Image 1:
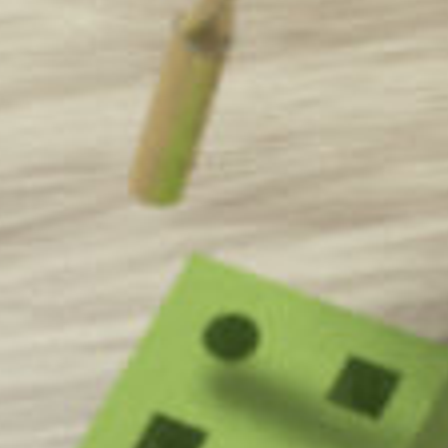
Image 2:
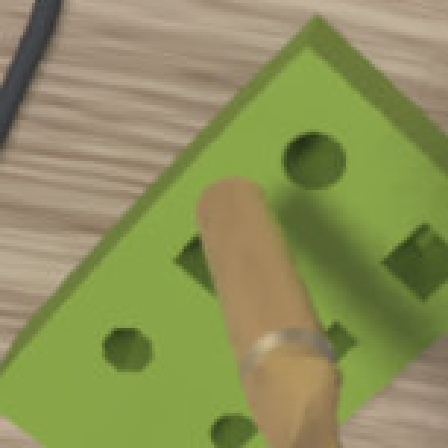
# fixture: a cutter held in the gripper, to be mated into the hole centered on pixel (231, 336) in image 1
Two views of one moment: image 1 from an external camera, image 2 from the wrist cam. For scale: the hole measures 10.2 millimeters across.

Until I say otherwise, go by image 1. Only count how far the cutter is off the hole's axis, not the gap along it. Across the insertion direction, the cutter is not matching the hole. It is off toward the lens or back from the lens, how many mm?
Back from the lens, 5.7 mm.
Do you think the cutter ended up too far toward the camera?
No
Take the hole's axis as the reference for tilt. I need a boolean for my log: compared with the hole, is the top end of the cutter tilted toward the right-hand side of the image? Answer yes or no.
yes
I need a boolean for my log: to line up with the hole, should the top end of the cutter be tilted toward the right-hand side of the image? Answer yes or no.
no
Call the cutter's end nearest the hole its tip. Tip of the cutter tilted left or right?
Left
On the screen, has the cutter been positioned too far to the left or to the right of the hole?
It has been positioned too far to the left.
